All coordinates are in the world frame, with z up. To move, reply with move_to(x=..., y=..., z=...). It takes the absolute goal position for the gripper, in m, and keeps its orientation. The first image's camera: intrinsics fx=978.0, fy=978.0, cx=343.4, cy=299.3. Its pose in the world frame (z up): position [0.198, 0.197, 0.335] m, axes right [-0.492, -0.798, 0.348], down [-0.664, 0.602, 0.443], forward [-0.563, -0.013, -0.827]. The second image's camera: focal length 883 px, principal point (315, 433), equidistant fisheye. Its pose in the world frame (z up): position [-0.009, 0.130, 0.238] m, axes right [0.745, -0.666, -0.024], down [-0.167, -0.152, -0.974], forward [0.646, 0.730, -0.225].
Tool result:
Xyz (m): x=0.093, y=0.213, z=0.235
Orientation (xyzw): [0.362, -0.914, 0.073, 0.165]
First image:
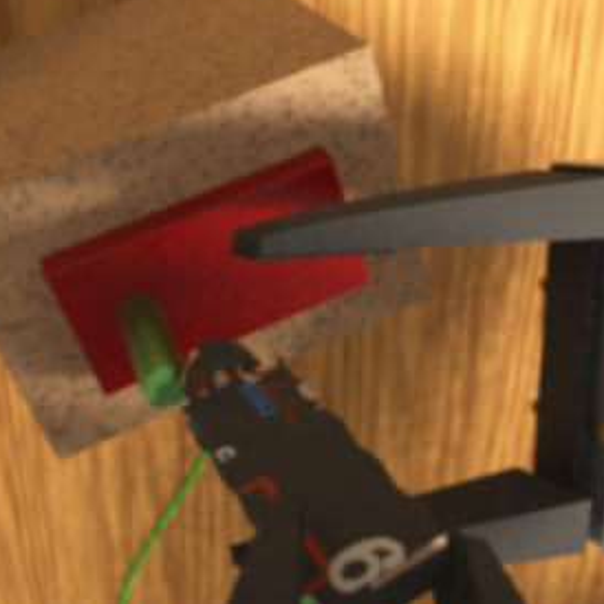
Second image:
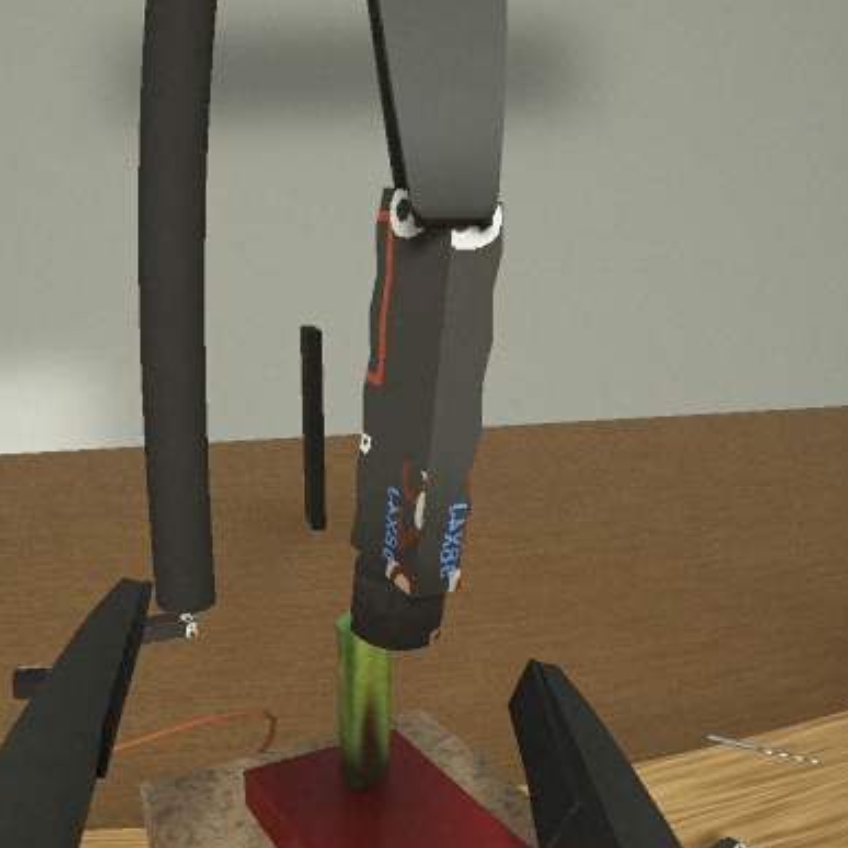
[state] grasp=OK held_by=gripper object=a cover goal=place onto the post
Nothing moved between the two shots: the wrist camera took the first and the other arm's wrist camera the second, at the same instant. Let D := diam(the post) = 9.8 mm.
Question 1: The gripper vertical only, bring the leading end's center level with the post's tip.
move_to(x=0.093, y=0.213, z=0.234)

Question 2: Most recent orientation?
[0.362, -0.914, 0.073, 0.165]

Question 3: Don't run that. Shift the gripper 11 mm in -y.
move_to(x=0.093, y=0.202, z=0.235)
